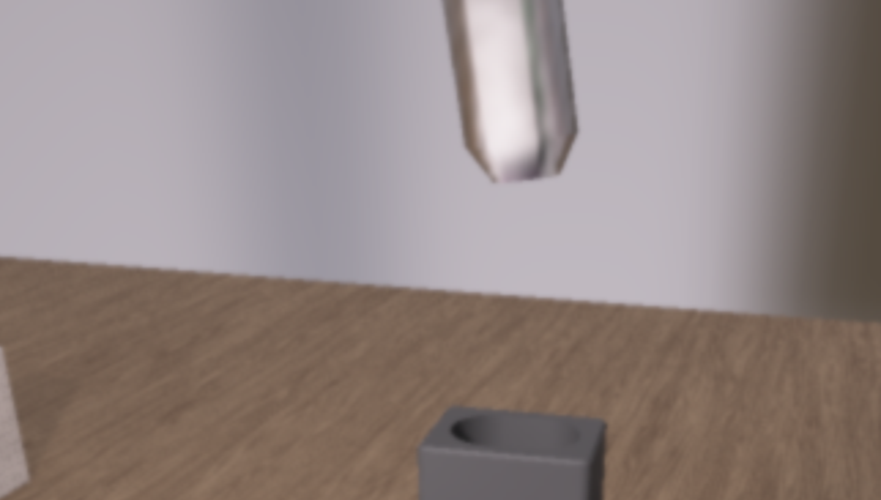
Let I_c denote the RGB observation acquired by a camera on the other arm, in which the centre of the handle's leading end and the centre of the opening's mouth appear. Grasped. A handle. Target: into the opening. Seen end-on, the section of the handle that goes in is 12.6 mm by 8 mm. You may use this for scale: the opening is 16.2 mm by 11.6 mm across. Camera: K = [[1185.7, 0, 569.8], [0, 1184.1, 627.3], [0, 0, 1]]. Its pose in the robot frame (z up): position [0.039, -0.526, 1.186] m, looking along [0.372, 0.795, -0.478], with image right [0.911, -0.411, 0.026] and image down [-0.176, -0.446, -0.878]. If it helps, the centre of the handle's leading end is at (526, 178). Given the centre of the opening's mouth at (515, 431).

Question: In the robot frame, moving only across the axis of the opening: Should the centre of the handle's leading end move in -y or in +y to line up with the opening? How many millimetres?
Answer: +y, 2.3 mm
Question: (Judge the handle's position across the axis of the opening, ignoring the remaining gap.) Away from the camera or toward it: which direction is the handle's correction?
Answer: Away from the camera.
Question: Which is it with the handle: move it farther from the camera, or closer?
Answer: Move it farther from the camera, 2.2 mm.
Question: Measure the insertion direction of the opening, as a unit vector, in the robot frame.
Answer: [-0.01, 0.01, -1.00]
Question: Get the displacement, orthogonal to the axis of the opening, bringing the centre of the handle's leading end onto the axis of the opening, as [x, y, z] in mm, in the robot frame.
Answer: [0.1, 2.3, 0.0]
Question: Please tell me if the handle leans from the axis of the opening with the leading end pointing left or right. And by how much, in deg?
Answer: right, 9 deg
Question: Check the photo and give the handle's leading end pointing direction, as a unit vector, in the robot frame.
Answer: [0.13, -0.10, -0.99]
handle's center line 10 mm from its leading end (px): (513, 78)
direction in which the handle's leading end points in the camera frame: [0.13, 0.89, 0.44]
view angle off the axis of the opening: 71 deg
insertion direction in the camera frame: [-0.04, 0.88, 0.48]
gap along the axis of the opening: 30.0 mm
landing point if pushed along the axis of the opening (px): (521, 438)
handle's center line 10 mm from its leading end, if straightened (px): (528, 78)
